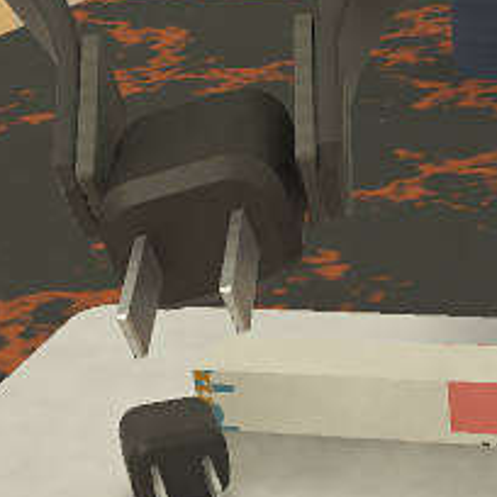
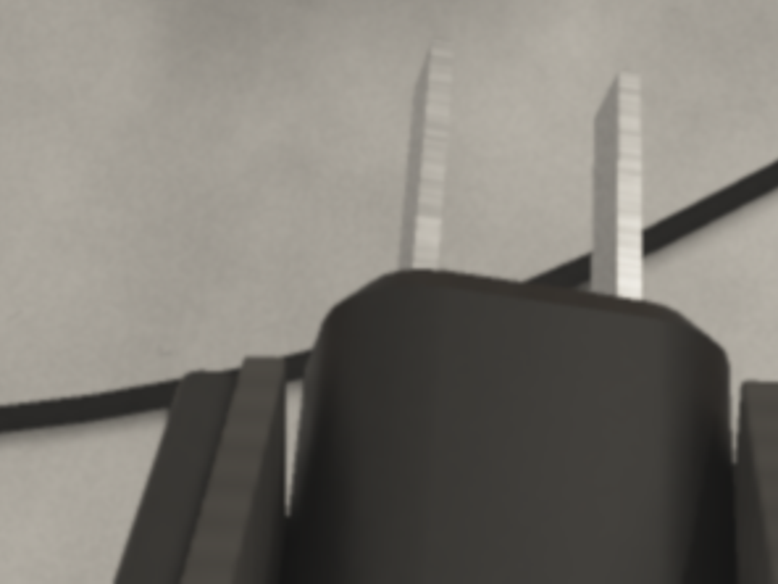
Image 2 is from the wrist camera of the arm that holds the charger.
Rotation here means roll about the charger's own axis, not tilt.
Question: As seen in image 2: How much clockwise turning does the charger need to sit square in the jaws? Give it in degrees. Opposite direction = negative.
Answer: -12

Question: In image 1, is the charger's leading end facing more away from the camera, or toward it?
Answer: toward

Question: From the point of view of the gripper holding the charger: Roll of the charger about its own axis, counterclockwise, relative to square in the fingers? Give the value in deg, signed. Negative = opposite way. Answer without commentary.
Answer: -12

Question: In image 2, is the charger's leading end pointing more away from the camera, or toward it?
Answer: away
